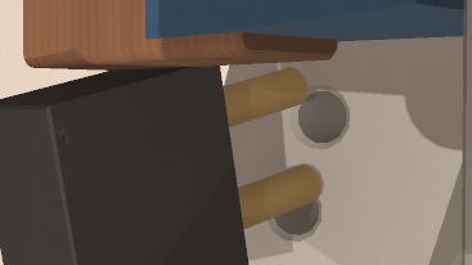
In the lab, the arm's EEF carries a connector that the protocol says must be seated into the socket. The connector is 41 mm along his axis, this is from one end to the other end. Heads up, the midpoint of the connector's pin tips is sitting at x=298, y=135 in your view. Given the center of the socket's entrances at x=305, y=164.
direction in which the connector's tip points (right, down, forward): [0.80, -0.24, 0.55]
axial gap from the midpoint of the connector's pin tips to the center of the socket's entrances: 2 mm
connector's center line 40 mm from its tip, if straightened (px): x=96, y=149

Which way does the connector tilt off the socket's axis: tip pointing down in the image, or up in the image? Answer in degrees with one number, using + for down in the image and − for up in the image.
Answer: -10

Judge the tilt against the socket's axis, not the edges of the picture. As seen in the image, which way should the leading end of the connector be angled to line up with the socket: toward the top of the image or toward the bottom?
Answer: bottom

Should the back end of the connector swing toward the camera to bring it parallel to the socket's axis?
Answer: yes

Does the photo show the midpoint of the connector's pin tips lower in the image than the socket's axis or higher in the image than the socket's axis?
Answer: higher

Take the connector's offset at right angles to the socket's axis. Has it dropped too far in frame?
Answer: No

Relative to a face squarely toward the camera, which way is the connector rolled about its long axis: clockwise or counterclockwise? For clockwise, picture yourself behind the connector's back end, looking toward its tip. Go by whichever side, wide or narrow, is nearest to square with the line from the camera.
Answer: clockwise

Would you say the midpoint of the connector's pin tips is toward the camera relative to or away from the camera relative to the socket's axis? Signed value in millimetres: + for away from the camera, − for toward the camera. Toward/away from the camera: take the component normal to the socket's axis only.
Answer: 0

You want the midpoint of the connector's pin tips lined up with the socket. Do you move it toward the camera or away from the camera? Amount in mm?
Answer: 0 mm

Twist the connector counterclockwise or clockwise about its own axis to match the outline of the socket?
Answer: clockwise

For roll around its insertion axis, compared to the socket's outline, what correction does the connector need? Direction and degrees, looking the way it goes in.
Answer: Clockwise 18°
